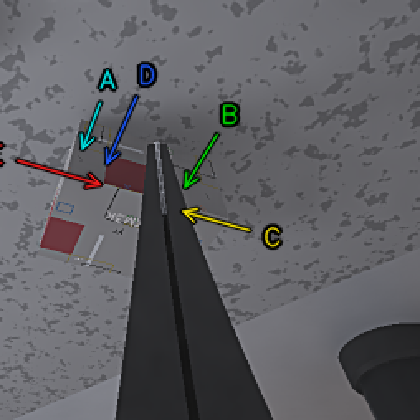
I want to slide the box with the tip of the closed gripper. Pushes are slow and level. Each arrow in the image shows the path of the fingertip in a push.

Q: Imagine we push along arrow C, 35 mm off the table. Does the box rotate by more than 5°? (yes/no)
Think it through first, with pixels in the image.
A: The push goes from (249, 230) to (183, 211).
In the image, it goes mostly left.
The center of mass is at (129, 204). Projected to the push's height, it's at (129, 223).
The push's line passes above the center of mass.
Pushing left, above the center of mass, turns it counterclockwise.
Answer: yes
